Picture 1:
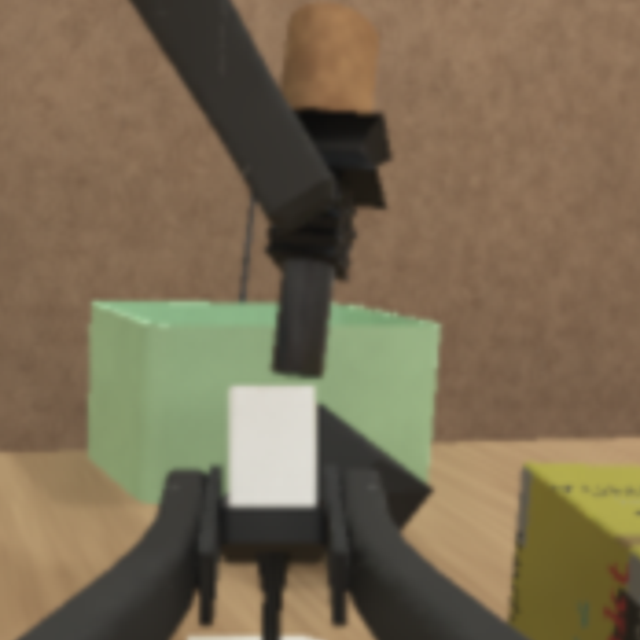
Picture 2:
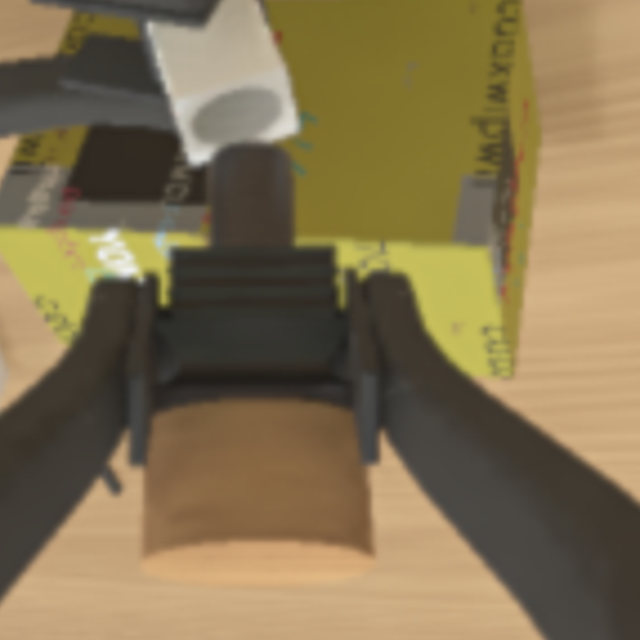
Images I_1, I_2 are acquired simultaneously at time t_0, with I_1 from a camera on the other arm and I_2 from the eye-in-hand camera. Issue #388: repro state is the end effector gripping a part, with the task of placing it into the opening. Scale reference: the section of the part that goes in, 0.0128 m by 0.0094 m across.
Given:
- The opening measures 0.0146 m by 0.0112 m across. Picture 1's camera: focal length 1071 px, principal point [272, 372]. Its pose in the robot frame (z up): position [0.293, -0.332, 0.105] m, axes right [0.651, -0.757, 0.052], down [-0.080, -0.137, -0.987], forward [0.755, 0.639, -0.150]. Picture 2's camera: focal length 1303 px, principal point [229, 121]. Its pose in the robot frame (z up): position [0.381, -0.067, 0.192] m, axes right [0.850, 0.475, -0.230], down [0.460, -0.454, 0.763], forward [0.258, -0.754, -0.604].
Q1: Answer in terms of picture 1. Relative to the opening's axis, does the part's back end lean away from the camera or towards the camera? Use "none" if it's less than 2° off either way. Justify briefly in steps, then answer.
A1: Tip at [297, 375]
50 mm back along its center line: [327, 97]
If it were straight, that would be at [295, 127]
The difference has a component of 39.3 px towards the camera
At about 3.06 px/mm, that's 39.3 / 3.06 = 12.8 mm
Its back end leans asin(12.8 / 50) = 15° that way, so its tip points away from the camera
=> towards

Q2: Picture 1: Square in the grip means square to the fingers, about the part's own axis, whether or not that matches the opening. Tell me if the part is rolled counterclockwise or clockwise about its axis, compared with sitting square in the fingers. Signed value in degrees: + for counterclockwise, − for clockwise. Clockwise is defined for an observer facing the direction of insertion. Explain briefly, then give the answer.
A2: Across its tip, its midline runs from [272, 372] to [322, 377]
Square in the fingers, that would run from [272, 372] to [322, 377]
So it's rolled about 0°
=> 0

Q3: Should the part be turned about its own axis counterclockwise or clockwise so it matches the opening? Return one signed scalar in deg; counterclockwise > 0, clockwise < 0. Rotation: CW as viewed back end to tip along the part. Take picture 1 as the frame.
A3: 8

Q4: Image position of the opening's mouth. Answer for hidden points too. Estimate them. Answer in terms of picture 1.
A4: [272, 402]

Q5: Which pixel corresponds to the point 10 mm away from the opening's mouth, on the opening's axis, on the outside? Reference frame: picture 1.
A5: [272, 348]

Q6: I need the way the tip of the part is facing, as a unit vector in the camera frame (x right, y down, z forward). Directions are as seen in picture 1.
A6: [-0.11, 0.99, -0.08]

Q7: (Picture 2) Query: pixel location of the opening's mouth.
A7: [237, 116]

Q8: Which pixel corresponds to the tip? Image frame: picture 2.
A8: [250, 158]

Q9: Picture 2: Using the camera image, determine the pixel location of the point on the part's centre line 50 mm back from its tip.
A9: [256, 477]

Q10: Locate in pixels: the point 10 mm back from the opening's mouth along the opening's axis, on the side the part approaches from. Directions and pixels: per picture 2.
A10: [253, 162]

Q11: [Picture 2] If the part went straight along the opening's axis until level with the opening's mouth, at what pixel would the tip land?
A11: [242, 135]

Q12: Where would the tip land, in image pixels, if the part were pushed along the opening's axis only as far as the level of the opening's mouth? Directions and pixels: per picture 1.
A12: [297, 402]
